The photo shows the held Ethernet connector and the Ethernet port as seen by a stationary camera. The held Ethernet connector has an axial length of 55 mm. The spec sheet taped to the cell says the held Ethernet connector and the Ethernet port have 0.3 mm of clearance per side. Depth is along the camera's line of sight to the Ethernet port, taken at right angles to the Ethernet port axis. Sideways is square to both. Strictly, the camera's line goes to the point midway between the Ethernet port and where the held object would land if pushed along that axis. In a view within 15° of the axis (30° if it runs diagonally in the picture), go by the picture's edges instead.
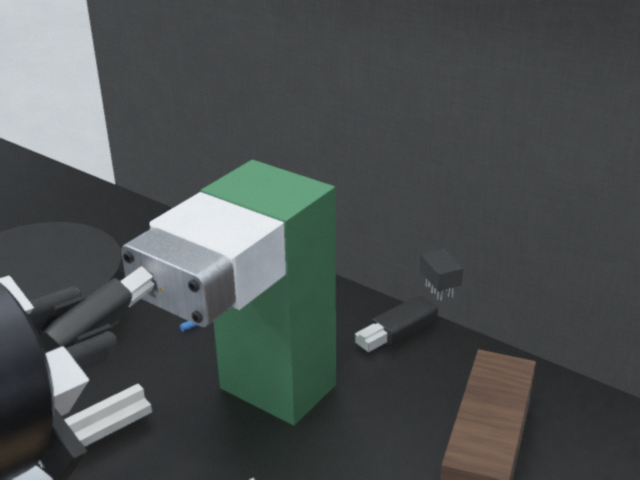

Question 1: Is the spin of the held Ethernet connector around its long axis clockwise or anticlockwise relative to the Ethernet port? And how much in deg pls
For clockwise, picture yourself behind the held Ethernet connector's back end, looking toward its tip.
30° clockwise
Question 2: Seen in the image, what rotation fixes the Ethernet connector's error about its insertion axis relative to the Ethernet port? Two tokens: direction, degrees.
anticlockwise 30
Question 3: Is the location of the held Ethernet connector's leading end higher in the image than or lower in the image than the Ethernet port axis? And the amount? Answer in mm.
2 mm higher
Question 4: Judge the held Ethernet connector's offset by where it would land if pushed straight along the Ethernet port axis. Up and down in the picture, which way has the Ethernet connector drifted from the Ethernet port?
Up
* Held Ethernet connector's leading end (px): [144, 278]
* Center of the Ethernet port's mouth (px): [147, 282]
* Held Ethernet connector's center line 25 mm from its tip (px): [103, 308]
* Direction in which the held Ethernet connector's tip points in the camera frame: [0.54, -0.48, 0.69]
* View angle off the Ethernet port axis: 57°
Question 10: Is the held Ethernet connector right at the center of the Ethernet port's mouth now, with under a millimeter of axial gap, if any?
Yes
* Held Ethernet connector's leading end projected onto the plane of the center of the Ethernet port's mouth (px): [144, 278]
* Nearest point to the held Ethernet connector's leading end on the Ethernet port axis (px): [146, 283]
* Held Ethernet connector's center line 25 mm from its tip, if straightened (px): [101, 306]
